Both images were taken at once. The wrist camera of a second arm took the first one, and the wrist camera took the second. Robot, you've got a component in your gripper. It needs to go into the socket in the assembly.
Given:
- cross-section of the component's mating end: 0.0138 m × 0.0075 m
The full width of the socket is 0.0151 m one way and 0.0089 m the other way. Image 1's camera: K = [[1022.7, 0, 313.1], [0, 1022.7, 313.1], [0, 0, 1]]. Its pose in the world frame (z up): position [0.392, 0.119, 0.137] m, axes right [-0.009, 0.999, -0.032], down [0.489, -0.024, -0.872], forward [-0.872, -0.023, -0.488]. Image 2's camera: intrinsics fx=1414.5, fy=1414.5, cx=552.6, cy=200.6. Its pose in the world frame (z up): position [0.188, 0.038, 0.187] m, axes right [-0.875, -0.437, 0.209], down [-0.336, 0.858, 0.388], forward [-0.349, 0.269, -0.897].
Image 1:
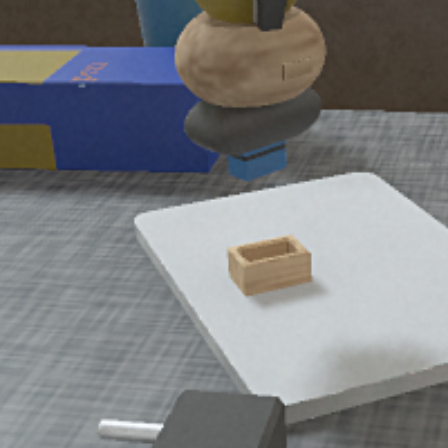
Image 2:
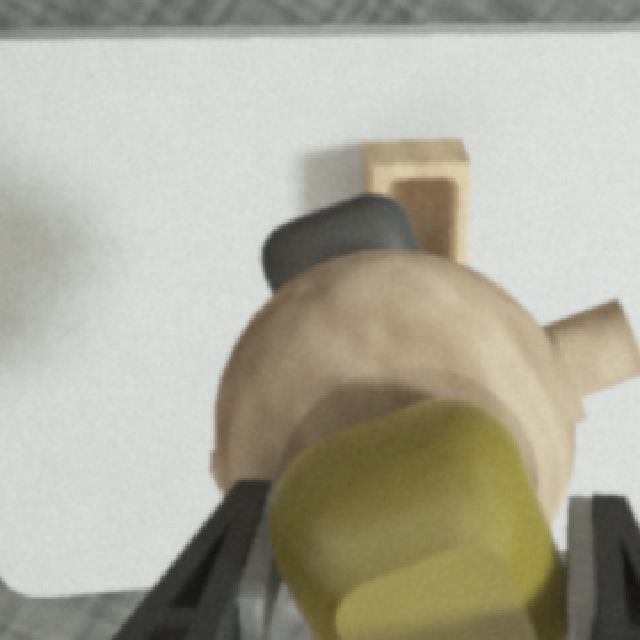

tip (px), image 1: (258, 171)
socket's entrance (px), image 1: (268, 249)
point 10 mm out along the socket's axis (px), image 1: (266, 216)
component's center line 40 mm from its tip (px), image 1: (248, 11)
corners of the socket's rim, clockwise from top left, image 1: (237, 248), (288, 238), (300, 250), (248, 261)
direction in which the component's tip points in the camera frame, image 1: [0.03, 0.87, 0.49]
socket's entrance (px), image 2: (420, 232)
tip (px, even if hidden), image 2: (369, 294)
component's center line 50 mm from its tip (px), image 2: (425, 565)
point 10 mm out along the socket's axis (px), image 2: (429, 264)
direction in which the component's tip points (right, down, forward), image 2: [-0.21, -0.39, 0.90]
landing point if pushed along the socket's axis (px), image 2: (350, 201)
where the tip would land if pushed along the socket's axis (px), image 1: (264, 266)
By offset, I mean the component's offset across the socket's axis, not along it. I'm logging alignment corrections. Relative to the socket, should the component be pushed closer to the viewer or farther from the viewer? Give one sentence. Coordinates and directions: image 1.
It should be pushed farther from the viewer.
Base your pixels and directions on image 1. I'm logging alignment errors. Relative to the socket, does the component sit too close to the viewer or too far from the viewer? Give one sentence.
It sits too close to the viewer.
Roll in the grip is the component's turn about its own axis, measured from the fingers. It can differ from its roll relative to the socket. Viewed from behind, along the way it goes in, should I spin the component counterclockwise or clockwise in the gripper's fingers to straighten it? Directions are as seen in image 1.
clockwise
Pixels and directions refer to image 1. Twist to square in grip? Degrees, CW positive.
+20°
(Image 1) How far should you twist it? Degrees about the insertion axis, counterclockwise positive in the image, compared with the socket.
-20
